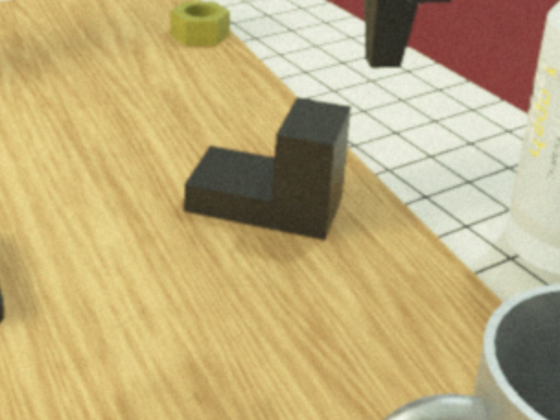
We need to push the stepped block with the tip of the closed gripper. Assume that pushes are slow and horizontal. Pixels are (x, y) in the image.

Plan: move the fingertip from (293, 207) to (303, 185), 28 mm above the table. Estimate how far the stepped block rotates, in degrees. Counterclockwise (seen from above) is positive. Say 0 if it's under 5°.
17

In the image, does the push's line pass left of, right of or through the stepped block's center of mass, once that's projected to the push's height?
Right of it

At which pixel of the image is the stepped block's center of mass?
(286, 173)

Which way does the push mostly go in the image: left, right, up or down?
up
